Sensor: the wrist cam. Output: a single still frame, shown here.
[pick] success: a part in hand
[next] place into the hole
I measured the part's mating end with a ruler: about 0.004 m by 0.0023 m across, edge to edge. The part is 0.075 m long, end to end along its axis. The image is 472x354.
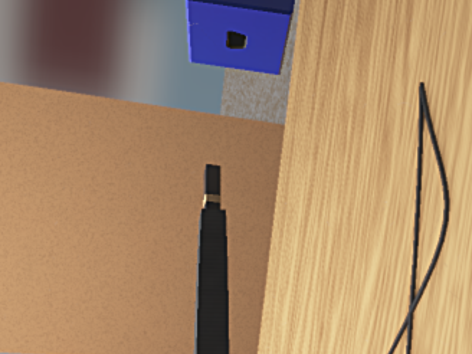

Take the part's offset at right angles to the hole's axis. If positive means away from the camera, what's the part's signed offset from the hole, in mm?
-1.5 mm

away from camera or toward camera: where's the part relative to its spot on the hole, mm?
toward camera, 1.5 mm

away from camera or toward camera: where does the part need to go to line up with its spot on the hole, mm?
away from camera, 1.5 mm

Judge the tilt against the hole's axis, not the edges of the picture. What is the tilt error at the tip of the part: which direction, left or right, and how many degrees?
Left, 8°
